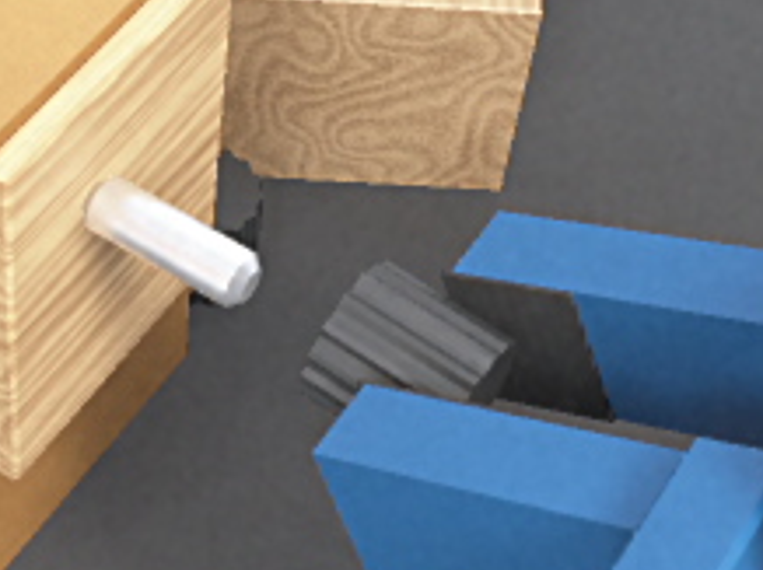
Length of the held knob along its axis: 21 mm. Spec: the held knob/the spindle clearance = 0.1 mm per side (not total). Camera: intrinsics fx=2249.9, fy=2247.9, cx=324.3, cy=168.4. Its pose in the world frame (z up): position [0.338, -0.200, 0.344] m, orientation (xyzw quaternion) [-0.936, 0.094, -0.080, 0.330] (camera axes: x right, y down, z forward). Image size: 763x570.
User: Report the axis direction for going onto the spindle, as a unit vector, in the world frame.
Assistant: [-0.70, 0.71, 0.00]

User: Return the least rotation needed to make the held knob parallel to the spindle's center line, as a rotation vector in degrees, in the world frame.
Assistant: [-2, -2, 2]

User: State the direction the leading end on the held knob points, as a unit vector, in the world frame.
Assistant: [-0.68, 0.74, 0.04]

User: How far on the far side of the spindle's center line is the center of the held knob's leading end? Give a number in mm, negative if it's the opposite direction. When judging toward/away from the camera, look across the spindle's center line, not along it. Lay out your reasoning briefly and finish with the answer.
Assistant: Leading end at (344, 327), spindle at (250, 286)
Gap along the axis ≈ 15.4 mm
Pushed straight on, it lands at (251, 274)
Its miss has a component of 5.1 px nearer to the camera
Scale that way ≈ 2.03 px/mm
Offset = 5.1 / 2.03 = 2.5 mm
Answer: -2.5

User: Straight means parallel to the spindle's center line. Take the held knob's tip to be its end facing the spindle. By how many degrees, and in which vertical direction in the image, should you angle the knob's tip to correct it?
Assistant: 3° down

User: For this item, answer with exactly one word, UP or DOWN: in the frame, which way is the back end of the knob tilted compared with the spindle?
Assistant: DOWN

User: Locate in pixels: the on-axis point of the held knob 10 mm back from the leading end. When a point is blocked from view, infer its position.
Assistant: (404, 365)

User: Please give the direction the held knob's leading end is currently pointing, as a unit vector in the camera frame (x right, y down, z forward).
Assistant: [-0.82, -0.51, 0.26]

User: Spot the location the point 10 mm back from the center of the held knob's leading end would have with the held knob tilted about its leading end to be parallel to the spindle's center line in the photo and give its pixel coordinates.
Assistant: (406, 362)

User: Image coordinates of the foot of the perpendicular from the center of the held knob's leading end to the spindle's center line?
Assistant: (342, 338)
